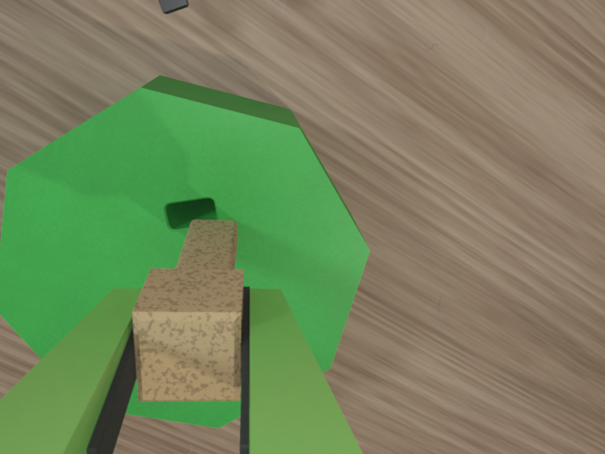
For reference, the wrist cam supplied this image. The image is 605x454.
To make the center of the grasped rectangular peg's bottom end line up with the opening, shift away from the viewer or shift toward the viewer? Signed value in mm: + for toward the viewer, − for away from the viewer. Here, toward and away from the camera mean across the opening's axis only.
3

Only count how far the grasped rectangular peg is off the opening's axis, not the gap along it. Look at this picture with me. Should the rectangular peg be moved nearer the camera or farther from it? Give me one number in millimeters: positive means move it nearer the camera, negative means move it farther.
+3 mm

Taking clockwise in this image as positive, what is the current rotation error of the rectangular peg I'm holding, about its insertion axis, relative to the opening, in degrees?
+10°

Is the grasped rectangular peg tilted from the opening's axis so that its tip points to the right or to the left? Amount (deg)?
Right, 1°

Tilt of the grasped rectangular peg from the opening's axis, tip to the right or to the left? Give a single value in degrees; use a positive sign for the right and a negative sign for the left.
1

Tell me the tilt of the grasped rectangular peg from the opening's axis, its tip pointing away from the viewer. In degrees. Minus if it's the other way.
0

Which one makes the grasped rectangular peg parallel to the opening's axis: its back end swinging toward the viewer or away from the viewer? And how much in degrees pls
0°

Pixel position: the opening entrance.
(191, 214)

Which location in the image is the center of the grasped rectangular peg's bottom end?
(214, 231)

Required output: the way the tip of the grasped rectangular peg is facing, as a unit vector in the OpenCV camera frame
[-0.08, -0.35, 0.93]

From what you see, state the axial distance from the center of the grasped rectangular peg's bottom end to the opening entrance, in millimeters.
0 mm

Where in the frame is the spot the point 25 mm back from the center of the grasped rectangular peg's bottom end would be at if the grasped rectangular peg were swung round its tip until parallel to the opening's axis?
(207, 275)

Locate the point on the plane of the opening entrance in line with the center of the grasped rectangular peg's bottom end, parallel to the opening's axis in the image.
(214, 231)
